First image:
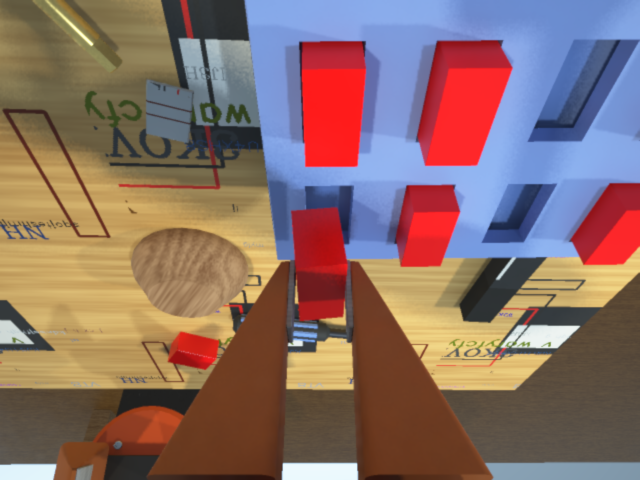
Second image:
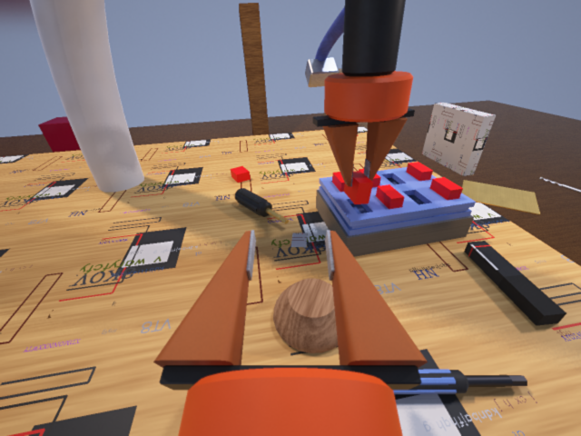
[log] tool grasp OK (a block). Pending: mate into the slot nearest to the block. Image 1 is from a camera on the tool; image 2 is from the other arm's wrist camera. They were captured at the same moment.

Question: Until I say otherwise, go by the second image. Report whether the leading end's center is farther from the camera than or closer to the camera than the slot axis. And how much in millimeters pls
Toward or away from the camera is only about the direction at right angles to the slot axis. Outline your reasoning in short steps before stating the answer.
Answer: The second image: leading end at [355, 197], slot at [359, 205]
The first image: leading end at [314, 238], slot at [328, 217]
Let g be the gap along the axis, d the offset away from the second image's camera, and s the offset to the right in the second image
s ≈ -4.8 mm
In the second image it looks 8.0 mm out along the axis: 0.86 g + 0.5 d = 8.0
In the first image it looks 7.4 mm out along the axis: 0.74 g - 0.59 d + 0.33 s = 7.4
Solving: g = 10.5 mm, d = -2.1 mm
So: Closer, 2.1 mm
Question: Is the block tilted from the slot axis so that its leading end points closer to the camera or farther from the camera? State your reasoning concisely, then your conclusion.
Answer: If it were straight, the block would be seen about 61° from end-on
It's seen about 65° from end-on
Its rear end leans 65 - 61 = 4° farther from the camera, so its leading end points closer to the camera
So: Closer
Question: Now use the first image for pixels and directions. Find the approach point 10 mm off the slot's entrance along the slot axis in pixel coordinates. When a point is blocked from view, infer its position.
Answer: [329, 238]
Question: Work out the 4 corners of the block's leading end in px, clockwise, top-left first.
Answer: [291, 210], [337, 206], [335, 263], [295, 266]
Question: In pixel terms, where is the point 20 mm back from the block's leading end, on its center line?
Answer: [320, 284]
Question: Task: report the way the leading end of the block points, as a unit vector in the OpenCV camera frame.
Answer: [-0.10, -0.76, 0.65]
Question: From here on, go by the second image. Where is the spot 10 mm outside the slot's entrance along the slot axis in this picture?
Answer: [360, 197]
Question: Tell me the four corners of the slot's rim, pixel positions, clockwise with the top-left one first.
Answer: [346, 199], [360, 197], [373, 211], [358, 214]
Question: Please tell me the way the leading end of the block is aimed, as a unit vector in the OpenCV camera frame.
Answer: [-0.05, 0.85, 0.52]
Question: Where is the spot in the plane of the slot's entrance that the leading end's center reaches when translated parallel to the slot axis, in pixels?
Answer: [354, 205]
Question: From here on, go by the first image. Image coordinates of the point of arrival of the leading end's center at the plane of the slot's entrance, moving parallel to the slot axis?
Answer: [314, 216]
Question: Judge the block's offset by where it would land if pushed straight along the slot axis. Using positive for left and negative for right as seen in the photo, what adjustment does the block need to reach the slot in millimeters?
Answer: -5.2 mm
